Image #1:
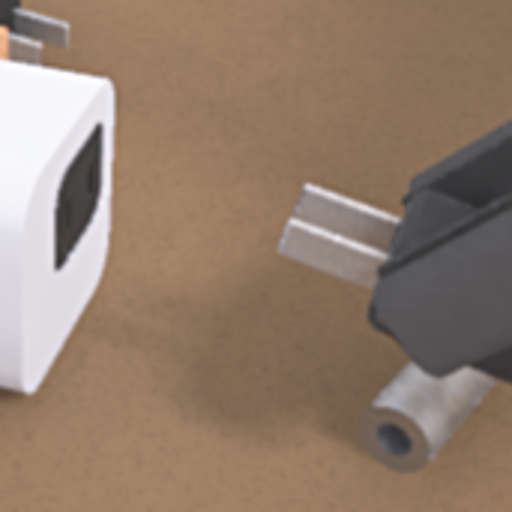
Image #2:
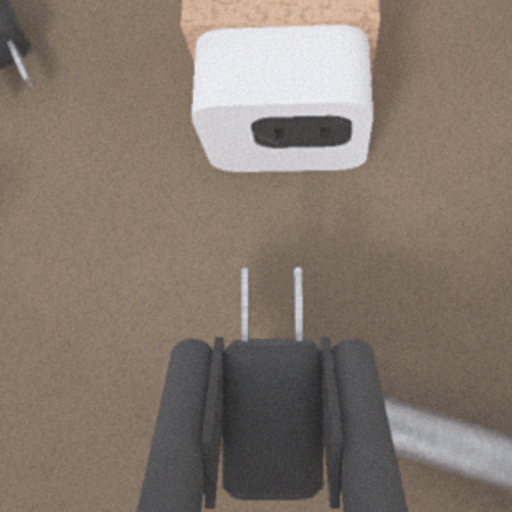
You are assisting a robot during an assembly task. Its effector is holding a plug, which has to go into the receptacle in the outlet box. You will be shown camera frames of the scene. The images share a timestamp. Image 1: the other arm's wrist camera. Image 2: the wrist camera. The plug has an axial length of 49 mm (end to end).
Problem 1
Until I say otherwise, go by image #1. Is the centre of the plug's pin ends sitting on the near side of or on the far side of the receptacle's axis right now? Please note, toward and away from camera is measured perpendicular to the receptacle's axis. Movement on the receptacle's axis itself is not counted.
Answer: Near side

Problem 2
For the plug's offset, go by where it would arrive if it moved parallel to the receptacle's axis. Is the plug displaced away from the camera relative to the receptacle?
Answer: No

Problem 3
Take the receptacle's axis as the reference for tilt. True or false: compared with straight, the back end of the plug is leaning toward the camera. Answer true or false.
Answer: false

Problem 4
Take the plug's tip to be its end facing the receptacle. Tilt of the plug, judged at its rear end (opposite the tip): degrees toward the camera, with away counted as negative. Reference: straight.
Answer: -6°

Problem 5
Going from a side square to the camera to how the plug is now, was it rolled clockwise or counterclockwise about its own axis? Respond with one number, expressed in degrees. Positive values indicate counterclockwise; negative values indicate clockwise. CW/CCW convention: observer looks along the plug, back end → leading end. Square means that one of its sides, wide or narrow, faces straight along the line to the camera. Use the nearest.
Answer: 30

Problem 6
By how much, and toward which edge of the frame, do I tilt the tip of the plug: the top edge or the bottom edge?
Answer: 9° toward the bottom edge

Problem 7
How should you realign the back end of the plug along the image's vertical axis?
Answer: Tilt it up

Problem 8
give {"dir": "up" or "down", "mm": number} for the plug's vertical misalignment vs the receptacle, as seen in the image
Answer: {"dir": "up", "mm": 4}

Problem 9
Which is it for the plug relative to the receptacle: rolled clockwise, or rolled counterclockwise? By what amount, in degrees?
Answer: 4° clockwise
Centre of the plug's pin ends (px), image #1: (291, 217)
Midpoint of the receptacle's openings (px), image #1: (79, 197)
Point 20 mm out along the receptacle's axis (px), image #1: (183, 219)
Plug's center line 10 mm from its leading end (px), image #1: (348, 239)
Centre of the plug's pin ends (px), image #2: (271, 268)
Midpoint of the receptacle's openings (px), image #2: (302, 133)
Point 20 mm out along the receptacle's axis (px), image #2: (302, 201)
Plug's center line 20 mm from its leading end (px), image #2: (272, 354)
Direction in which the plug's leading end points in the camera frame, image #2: [-0.01, -0.98, 0.20]
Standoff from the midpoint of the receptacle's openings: 40 mm
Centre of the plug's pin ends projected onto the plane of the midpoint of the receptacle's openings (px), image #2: (272, 117)
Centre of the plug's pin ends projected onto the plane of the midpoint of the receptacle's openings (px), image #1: (67, 170)
